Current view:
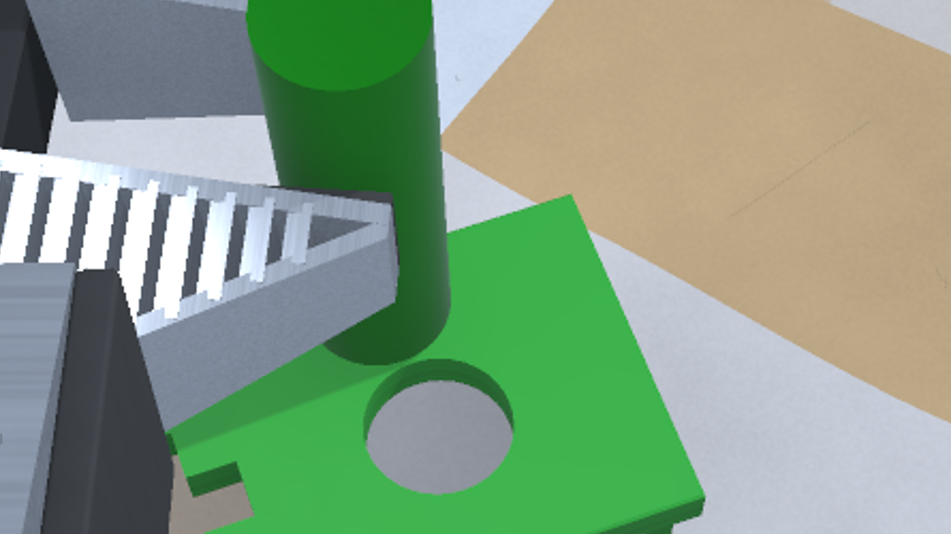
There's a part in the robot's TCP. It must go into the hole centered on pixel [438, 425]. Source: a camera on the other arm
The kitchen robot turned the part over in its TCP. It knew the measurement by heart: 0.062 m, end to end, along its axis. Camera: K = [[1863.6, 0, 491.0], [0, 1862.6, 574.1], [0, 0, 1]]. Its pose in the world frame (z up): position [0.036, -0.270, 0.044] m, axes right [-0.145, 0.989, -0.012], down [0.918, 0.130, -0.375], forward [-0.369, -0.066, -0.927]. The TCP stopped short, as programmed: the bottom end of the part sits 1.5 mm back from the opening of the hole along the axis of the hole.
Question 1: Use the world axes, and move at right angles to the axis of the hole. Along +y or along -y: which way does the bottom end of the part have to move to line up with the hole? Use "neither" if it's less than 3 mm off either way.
+y
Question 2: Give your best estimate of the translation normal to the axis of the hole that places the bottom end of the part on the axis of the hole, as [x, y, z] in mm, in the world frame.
[17.2, 11.2, 0.0]
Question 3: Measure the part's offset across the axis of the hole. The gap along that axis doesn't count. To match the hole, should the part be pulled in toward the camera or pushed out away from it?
Pulled in
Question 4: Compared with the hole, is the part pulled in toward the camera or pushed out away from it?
Pushed out
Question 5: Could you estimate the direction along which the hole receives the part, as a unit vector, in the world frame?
[0.00, 0.00, -1.00]
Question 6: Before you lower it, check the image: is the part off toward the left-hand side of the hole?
Yes
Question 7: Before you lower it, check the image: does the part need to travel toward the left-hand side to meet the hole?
No
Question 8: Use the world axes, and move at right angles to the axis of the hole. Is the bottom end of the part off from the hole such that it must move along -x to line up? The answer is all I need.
no
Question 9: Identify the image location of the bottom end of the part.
(378, 300)
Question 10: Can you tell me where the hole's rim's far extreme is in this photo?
(430, 359)
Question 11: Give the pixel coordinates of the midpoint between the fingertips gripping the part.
(404, 154)
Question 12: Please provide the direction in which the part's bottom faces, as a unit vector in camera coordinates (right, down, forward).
[0.01, 0.37, 0.93]
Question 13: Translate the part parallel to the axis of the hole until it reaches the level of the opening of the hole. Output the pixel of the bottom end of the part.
(378, 306)
